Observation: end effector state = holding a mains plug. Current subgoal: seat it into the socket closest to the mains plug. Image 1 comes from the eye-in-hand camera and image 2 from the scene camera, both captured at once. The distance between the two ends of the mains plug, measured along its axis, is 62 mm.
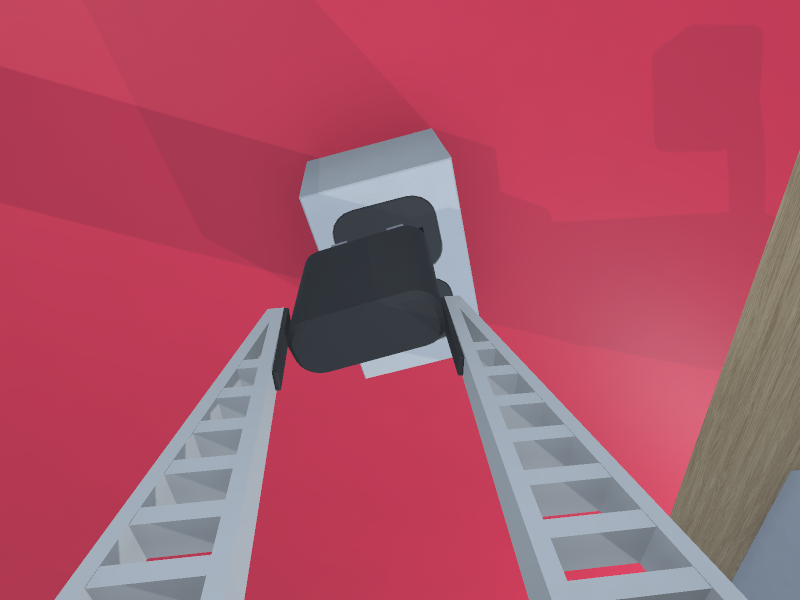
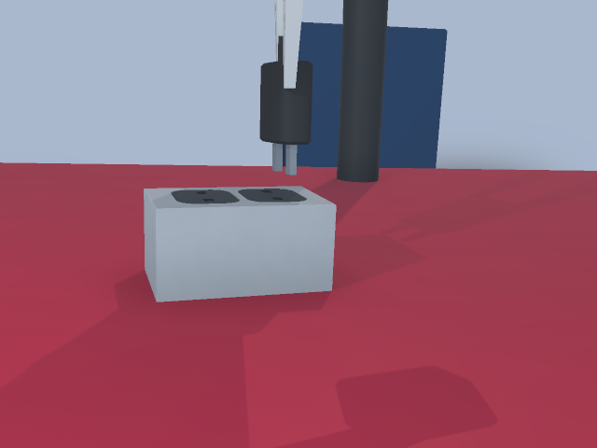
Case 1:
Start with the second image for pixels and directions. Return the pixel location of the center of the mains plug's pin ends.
(283,173)

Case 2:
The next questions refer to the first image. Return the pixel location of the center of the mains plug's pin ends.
(368,238)

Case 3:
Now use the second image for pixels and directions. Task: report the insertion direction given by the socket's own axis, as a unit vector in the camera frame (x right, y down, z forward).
[-0.04, 0.97, 0.23]

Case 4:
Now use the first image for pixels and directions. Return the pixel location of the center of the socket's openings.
(388,241)

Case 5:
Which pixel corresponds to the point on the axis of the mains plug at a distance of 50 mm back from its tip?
(366,313)

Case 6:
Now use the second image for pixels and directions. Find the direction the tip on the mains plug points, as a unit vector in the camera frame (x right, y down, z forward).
[-0.02, 0.98, 0.18]

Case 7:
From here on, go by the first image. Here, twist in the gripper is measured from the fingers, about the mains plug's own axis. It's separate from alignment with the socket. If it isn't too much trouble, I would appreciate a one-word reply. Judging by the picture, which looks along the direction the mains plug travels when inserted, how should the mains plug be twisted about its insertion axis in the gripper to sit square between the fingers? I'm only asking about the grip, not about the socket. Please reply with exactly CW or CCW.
CW

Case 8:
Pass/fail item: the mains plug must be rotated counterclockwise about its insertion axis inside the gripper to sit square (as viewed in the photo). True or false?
False

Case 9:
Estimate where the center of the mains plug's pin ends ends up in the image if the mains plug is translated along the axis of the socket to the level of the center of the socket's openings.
(367,226)

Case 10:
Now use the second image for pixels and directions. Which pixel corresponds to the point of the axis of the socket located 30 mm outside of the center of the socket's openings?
(273,141)

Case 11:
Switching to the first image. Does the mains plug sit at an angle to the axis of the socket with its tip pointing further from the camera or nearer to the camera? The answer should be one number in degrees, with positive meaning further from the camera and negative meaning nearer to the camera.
0

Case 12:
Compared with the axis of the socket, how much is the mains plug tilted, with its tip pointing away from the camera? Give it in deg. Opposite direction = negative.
0

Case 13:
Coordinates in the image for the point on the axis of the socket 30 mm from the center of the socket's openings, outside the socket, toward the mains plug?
(395,278)

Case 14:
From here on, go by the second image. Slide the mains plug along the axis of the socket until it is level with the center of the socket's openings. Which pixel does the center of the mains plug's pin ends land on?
(283,192)

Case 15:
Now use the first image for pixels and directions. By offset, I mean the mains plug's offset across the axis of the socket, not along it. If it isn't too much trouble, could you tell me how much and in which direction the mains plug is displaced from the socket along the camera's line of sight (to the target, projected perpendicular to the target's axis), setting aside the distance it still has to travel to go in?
7.8 mm toward the camera

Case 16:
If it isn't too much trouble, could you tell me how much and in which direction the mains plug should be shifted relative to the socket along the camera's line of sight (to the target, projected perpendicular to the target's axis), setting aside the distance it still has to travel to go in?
7.8 mm away from the camera

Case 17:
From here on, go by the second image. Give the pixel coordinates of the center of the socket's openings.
(271,194)

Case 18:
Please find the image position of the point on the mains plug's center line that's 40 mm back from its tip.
(285,101)

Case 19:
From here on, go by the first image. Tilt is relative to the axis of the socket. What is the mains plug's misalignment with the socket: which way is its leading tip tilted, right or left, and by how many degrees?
Right, 3 degrees

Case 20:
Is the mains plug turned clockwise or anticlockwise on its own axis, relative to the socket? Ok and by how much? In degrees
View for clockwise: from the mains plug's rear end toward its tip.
Anticlockwise, 4 degrees

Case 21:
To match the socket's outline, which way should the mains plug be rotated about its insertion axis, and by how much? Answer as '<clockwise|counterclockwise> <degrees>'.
clockwise 4

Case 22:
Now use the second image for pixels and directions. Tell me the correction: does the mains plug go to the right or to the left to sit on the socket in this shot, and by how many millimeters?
To the left, 6.4 millimeters

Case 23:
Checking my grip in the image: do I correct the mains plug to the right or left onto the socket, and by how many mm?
Left, 6.4 mm
